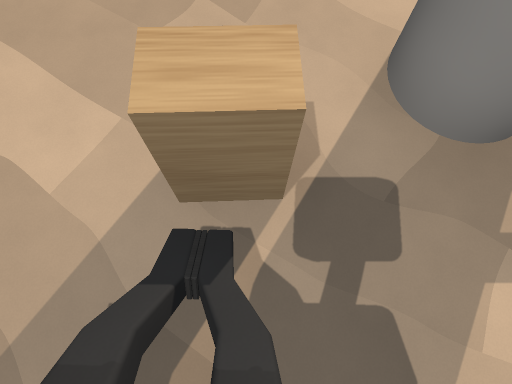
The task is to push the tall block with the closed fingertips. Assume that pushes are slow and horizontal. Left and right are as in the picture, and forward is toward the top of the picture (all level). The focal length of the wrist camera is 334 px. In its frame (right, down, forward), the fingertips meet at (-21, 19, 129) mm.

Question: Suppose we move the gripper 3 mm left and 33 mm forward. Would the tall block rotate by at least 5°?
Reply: Yes.
